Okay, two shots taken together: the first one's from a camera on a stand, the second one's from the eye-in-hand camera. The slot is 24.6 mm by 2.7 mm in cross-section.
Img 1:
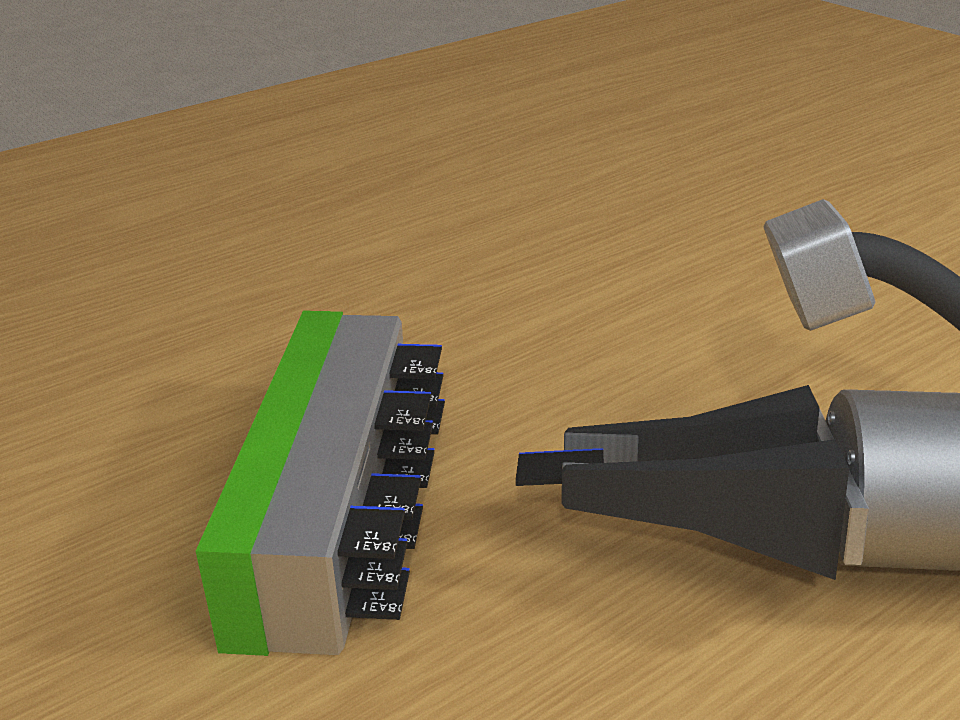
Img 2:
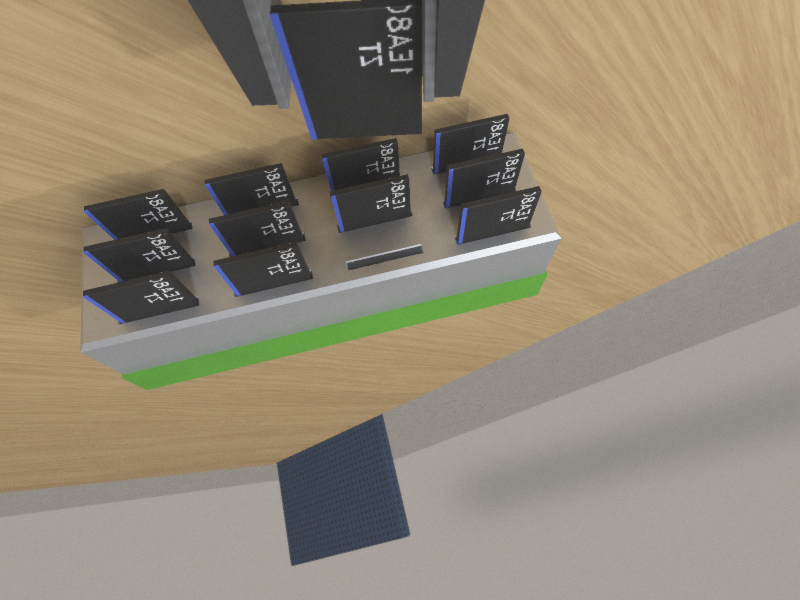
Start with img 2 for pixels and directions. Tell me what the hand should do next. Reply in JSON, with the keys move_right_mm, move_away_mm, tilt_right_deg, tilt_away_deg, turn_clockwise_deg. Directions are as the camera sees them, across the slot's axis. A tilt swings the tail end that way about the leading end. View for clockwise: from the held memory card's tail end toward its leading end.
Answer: {"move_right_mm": 0.4, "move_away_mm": 0.8, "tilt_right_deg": 1, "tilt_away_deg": 5, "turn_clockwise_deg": -12}
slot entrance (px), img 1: (363, 465)
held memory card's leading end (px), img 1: (517, 468)
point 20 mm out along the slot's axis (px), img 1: (416, 467)
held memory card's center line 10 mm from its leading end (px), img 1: (544, 467)
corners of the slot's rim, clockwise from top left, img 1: (369, 442), (369, 448), (358, 489), (357, 483)
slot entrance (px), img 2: (384, 257)
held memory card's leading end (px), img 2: (366, 133)
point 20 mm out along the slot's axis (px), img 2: (380, 223)
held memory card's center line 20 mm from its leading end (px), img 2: (355, 63)
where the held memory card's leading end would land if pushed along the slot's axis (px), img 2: (383, 259)
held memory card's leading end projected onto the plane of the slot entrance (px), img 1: (363, 463)
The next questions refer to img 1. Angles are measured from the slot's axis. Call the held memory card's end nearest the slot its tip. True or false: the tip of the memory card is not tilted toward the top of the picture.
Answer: True
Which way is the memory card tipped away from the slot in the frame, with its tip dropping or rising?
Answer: dropping
